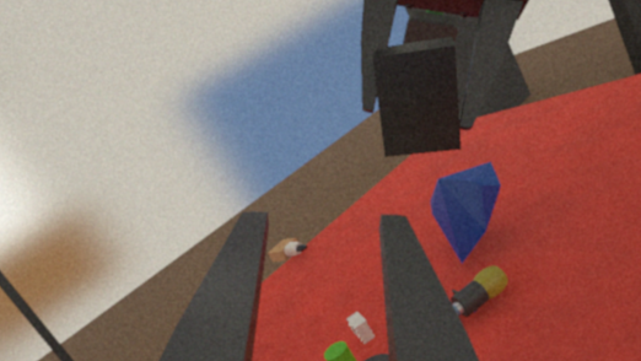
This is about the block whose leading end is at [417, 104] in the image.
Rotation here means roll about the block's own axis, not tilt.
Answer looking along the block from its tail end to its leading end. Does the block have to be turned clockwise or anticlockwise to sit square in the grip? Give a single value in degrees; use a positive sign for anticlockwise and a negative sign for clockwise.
17
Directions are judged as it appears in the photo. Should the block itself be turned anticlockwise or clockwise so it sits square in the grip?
Clockwise
